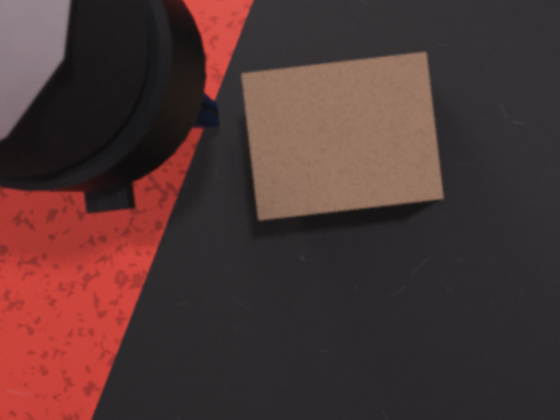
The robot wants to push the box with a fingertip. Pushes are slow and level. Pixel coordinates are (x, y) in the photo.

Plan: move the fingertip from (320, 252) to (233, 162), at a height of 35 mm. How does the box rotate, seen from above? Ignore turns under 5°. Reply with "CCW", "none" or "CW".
CW
